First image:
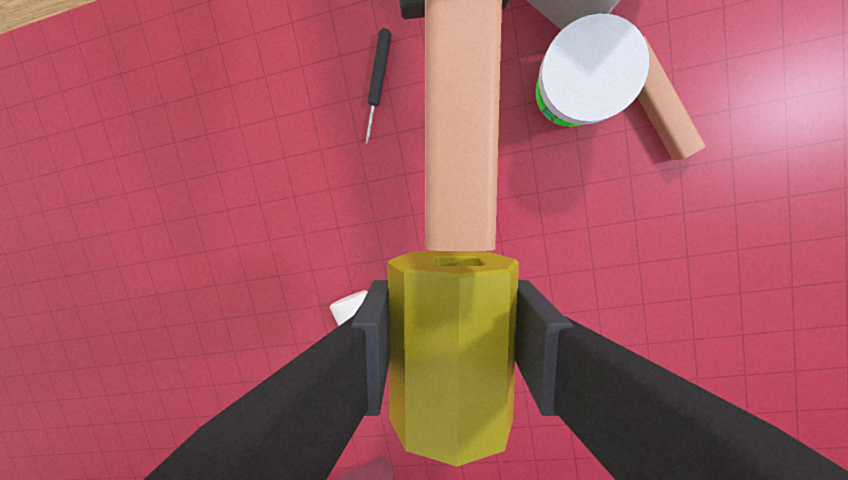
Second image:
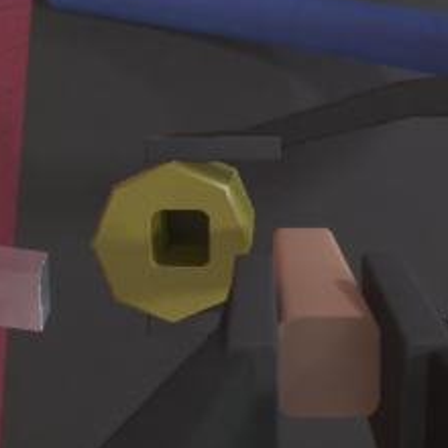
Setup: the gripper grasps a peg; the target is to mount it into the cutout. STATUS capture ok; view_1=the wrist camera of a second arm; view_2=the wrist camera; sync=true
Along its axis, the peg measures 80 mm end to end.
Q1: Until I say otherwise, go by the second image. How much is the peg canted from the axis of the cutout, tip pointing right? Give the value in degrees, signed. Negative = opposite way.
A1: +0.4
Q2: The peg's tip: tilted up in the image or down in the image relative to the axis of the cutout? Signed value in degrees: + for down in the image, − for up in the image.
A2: 0.0
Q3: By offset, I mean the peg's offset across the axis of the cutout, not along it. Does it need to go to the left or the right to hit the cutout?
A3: left
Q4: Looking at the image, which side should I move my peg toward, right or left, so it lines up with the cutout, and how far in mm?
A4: Left, 33.1 mm
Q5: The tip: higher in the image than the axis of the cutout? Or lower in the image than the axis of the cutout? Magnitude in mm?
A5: 3.0 mm lower
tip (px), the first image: (458, 245)
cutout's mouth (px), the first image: (457, 260)
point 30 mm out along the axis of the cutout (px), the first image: (459, 168)
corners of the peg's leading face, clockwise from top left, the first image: (425, 241), (485, 241), (497, 250), (425, 250)
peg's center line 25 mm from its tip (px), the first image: (459, 136)
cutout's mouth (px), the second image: (179, 238)
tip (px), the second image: (302, 257)
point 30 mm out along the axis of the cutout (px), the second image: (165, 262)
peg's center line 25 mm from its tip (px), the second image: (307, 279)
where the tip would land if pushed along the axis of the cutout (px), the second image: (300, 249)
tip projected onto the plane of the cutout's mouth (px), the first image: (457, 287)
